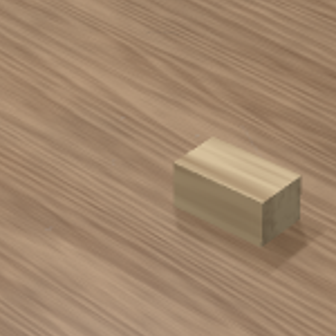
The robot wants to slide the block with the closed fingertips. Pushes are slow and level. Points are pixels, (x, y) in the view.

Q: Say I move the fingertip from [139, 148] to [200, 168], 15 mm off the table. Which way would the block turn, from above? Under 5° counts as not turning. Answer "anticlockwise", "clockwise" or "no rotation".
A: no rotation
